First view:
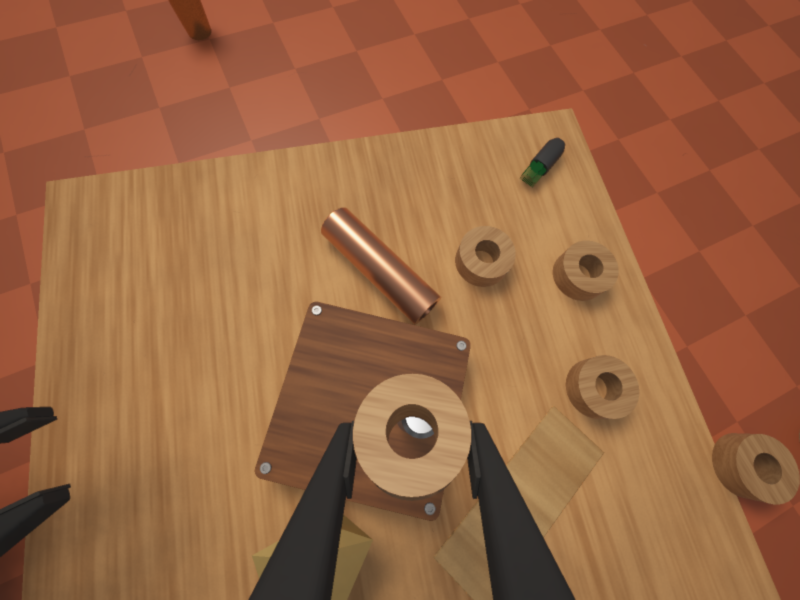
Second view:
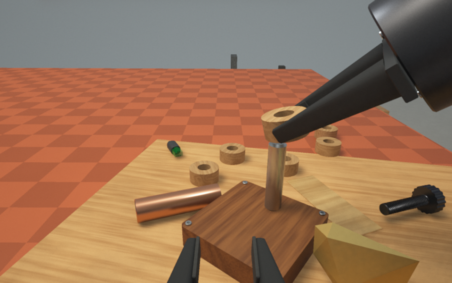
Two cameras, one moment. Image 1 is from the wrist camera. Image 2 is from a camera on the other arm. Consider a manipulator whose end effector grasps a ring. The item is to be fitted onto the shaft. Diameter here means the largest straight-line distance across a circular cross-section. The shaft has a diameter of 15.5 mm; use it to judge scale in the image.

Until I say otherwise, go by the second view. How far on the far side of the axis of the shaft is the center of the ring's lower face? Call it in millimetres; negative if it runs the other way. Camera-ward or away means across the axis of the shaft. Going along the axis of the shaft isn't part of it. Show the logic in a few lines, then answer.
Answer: Leading end at (287, 134), shaft at (277, 142)
Gap along the axis ≈ 10.2 mm
Pushed straight on, it lands at (286, 145)
Its miss has a component of 2.8 px nearer to the camera
Scale that way ≈ 0.47 px/mm
Offset = 2.8 / 0.47 = 6.0 mm
=> -6.0
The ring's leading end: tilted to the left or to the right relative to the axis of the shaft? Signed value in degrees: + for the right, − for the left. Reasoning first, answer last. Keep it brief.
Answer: Leading end at (287, 134)
10 mm back along its center line: (285, 122)
If it were straight, that would be at (288, 122)
The difference has a component of 3.0 px to the left
At about 1.28 px/mm, that's 3.0 / 1.28 = 2.3 mm
Its tail end leans asin(2.3 / 10) = 13° that way, so its leading end points to the right
=> 13
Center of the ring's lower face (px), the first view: (412, 441)
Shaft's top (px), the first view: (421, 417)
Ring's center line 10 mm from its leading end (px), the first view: (412, 435)
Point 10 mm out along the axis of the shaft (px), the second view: (278, 131)
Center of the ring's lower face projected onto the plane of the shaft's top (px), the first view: (410, 440)
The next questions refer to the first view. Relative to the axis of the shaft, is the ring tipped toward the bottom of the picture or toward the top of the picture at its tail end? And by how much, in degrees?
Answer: 13° up
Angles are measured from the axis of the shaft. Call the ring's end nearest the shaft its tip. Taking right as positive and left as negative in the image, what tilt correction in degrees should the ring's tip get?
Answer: -4°
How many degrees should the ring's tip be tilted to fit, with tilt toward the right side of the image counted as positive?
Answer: -4°
